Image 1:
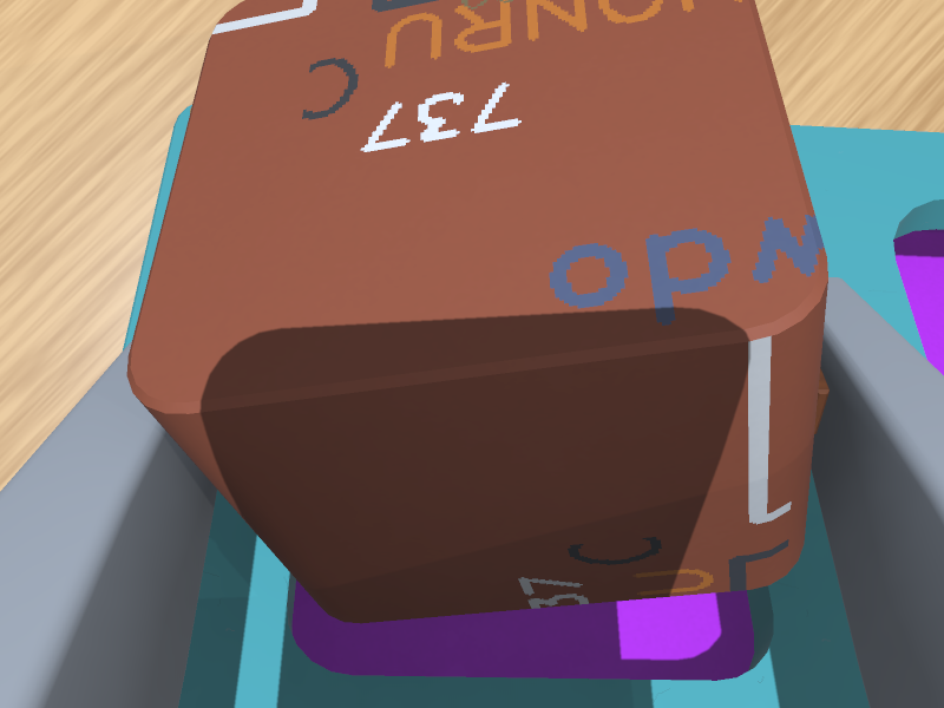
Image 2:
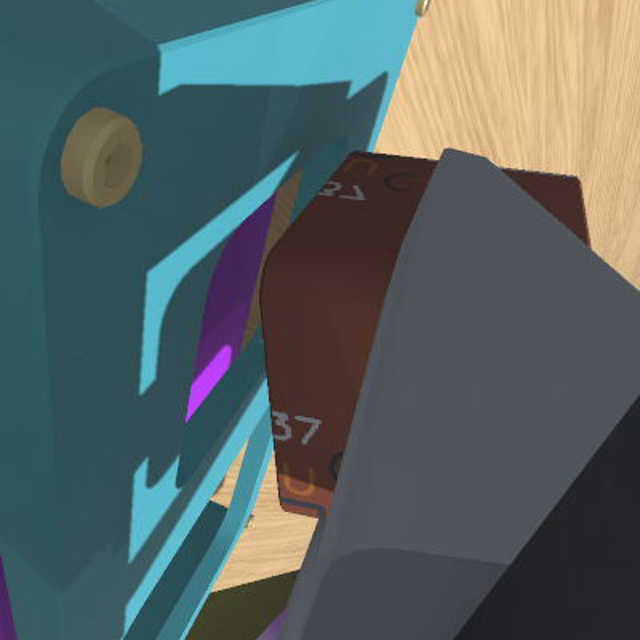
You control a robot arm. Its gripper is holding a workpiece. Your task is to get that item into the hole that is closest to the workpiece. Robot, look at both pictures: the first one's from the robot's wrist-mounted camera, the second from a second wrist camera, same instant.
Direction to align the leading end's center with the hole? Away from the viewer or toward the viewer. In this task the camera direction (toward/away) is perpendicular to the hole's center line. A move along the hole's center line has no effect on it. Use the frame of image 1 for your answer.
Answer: Toward

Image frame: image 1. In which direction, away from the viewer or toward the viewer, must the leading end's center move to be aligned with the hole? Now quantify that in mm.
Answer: 1.9 mm toward

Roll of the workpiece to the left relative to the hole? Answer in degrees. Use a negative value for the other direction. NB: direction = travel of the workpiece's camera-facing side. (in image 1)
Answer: 0

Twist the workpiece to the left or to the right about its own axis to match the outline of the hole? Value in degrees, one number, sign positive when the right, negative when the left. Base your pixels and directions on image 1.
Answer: 0

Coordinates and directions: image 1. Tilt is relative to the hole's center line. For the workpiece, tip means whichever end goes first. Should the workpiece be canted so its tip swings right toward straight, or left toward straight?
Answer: Left

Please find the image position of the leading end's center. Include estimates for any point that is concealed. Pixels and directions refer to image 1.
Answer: [539, 396]

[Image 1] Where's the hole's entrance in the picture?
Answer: [527, 453]

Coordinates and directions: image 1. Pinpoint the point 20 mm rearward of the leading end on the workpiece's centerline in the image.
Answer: [506, 288]

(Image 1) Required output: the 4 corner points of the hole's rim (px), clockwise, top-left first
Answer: [320, 270], [714, 286], [785, 681], [279, 674]

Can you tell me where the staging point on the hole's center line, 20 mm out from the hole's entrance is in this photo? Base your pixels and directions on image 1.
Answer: [549, 364]

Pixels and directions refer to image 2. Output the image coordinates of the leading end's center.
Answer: [320, 325]

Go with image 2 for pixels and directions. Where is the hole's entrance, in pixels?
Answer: [266, 306]

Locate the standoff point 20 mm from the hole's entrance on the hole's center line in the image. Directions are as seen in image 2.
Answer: [365, 351]

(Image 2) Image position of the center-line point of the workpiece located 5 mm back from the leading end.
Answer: [346, 329]

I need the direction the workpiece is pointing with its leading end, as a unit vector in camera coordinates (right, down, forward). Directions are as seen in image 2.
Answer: [-0.98, -0.16, 0.15]

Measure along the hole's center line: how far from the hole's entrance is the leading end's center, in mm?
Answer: 10.2 mm

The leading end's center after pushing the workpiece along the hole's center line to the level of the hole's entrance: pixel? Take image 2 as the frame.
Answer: [269, 303]

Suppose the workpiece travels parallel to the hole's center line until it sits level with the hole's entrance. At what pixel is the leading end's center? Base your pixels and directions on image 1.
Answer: [529, 440]
